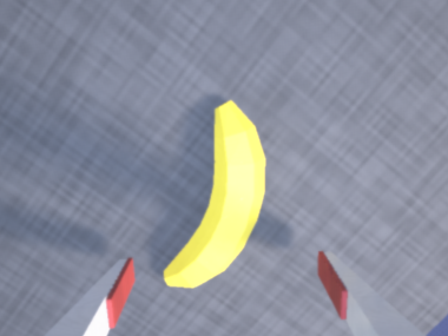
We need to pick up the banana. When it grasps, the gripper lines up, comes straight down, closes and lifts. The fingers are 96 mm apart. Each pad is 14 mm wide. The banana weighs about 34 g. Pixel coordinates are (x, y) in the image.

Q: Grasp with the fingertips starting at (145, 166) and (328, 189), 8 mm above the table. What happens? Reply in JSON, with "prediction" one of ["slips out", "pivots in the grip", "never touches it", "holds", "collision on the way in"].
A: {"prediction": "holds"}
